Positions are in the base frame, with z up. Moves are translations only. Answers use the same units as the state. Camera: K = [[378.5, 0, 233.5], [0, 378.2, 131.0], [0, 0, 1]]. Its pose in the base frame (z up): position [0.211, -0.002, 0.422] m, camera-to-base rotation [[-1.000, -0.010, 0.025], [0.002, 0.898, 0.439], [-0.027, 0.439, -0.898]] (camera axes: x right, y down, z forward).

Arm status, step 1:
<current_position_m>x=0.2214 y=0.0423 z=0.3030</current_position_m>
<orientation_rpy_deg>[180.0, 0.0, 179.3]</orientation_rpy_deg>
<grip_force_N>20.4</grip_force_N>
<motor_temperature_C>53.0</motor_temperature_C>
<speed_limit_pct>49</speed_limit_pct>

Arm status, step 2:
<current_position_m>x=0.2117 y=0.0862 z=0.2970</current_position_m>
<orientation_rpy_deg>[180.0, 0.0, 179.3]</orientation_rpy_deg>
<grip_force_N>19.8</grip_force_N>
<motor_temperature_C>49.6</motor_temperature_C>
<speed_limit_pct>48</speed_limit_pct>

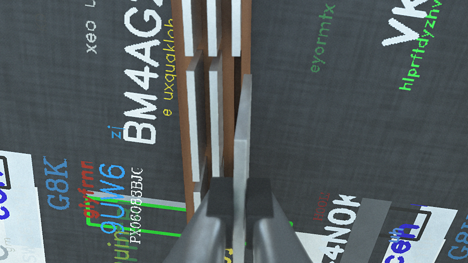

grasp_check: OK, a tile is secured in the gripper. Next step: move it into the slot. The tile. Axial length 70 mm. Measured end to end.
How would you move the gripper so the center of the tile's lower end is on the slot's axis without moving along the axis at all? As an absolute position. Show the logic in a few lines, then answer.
Now at x=0.2117 y=0.0862 z=0.2970
Move by x=0.0055 y=-0.0009 z=0.0000
x: 0.2117 + 0.0055 = 0.2172
y: 0.0862 - 0.0009 = 0.0853
z: 0.2970 + 0.0000 = 0.2970
So: x=0.2172 y=0.0853 z=0.2970

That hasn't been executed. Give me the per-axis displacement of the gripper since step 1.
x=-0.0097 y=0.0439 z=-0.0060
